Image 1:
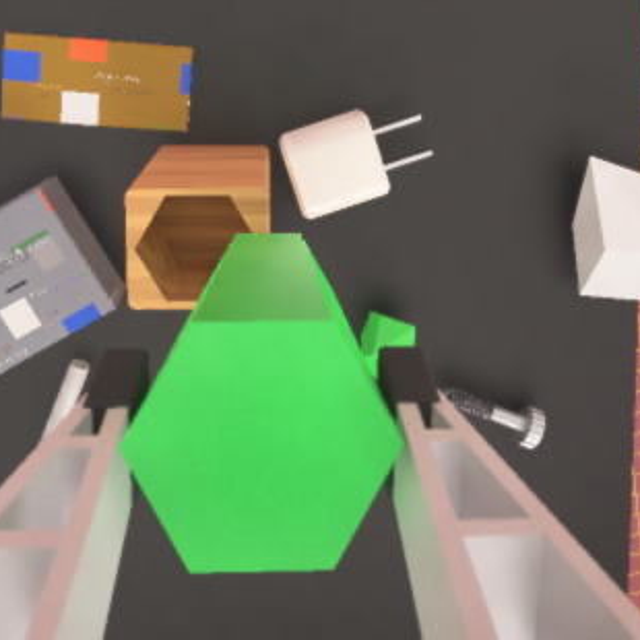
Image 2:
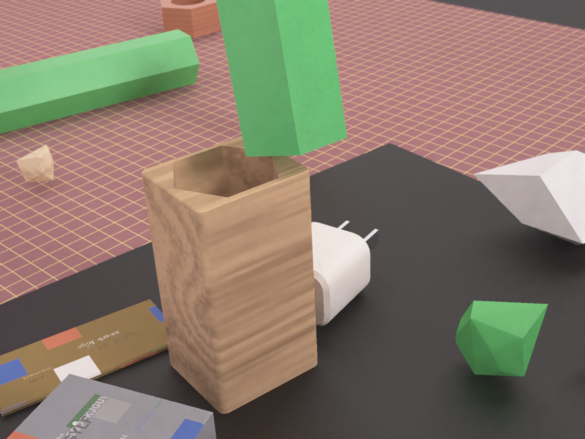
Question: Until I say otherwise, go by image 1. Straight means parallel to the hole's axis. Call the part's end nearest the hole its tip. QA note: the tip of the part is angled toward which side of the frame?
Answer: Right

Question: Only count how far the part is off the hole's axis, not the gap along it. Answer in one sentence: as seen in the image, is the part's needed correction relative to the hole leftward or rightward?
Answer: Its needed correction is leftward.

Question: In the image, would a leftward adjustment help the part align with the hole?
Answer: Yes

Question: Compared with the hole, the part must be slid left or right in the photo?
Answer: Left

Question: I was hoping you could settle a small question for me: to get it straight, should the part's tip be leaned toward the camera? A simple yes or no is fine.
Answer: Yes

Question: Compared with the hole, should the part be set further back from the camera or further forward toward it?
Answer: Further forward

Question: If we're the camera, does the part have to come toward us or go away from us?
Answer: toward us

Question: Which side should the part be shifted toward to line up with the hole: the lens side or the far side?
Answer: the lens side
